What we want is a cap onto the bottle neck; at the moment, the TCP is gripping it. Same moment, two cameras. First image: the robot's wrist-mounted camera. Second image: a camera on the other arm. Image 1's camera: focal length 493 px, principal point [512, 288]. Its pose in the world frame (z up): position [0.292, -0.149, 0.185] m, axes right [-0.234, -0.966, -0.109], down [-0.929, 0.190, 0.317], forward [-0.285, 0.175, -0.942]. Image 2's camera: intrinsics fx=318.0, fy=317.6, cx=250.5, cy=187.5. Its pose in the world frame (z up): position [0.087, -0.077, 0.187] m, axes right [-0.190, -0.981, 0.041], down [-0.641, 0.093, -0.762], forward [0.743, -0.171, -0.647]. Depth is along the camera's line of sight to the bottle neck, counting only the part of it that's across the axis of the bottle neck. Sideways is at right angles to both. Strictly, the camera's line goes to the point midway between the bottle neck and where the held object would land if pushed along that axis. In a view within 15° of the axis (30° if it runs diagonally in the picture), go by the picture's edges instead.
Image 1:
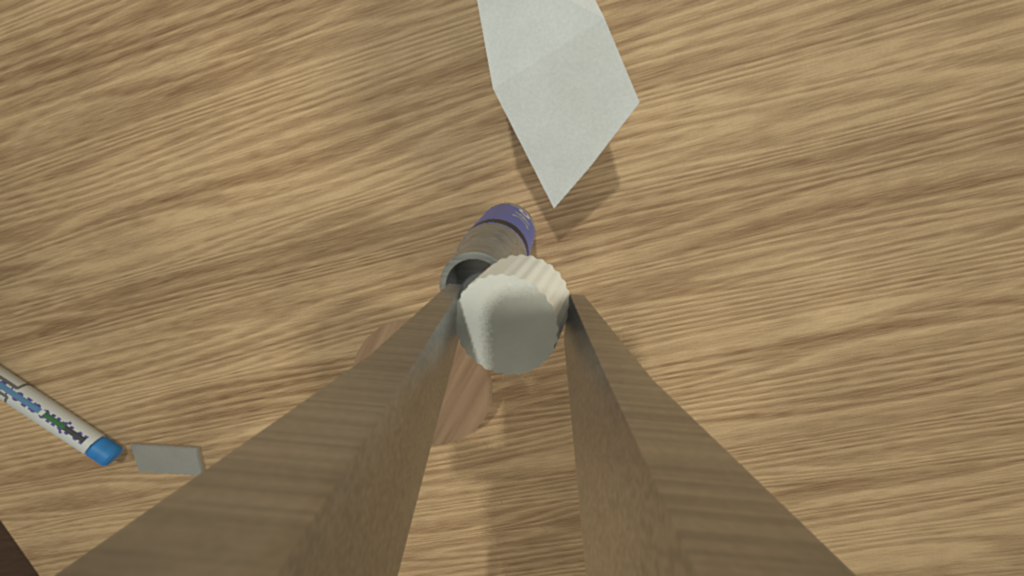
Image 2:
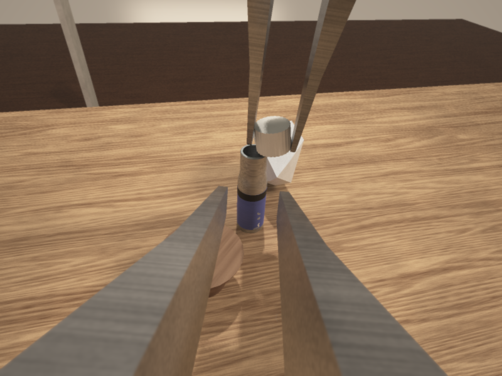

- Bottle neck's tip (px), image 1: [474, 287]
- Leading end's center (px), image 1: [523, 300]
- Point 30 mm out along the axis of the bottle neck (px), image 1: [447, 336]
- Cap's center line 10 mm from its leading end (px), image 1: [512, 314]
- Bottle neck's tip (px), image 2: [254, 151]
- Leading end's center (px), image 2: [273, 147]
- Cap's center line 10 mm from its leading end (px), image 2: [272, 134]
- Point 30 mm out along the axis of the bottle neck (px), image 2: [256, 109]
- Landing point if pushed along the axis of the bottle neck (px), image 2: [273, 153]
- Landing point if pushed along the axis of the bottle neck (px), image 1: [525, 294]
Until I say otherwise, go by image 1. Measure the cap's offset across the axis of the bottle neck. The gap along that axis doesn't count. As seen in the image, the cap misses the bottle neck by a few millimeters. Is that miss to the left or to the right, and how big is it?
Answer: To the right, 12.2 mm
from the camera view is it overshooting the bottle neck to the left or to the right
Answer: to the right
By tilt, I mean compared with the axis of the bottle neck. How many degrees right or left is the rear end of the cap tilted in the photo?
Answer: 8° left.
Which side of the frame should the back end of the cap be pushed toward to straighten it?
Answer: Right
